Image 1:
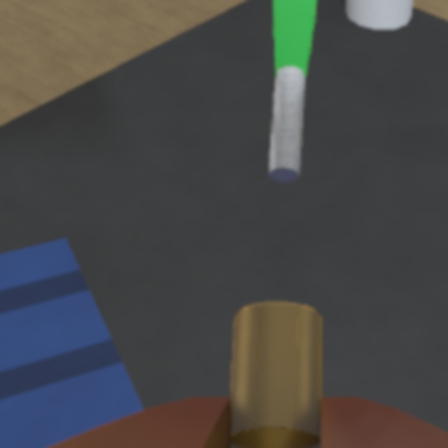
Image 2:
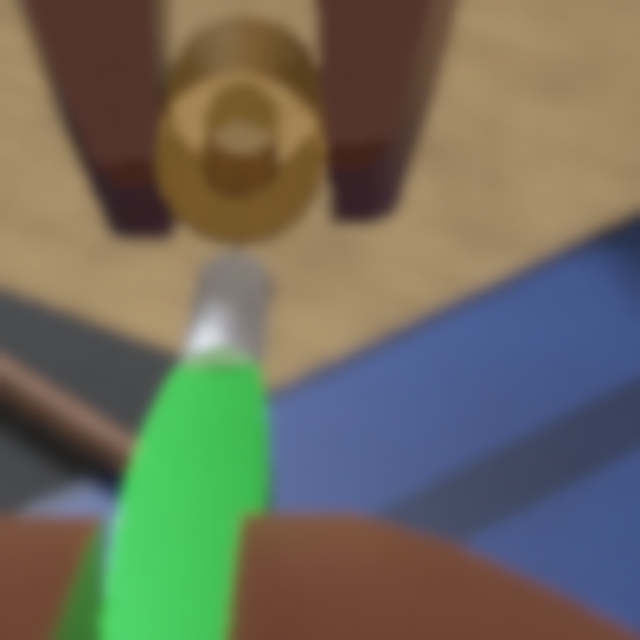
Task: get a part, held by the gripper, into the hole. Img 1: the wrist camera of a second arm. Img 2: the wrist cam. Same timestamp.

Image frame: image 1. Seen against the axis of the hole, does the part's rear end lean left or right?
Right
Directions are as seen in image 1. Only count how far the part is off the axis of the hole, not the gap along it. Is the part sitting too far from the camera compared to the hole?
Yes
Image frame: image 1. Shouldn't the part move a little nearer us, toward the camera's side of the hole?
Yes
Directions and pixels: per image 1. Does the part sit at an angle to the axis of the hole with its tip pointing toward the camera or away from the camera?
Toward
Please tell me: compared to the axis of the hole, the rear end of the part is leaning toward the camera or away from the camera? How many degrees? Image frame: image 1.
3.3 degrees away
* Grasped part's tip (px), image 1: [284, 175]
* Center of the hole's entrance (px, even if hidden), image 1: [278, 316]
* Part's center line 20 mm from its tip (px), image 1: [291, 63]
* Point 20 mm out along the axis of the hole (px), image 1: [282, 179]
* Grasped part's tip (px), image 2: [233, 286]
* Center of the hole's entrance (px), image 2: [238, 160]
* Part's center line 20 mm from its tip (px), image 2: [216, 399]
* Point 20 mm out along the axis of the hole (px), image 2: [232, 228]
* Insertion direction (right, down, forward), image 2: [-0.03, -0.02, 1.00]
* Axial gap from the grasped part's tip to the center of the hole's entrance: 22 mm
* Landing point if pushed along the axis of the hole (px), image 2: [240, 205]
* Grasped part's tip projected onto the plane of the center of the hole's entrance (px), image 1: [279, 324]
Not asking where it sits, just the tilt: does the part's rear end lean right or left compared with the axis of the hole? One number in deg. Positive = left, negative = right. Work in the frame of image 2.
1.4
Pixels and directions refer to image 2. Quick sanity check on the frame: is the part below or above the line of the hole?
Below
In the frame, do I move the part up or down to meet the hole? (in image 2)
up
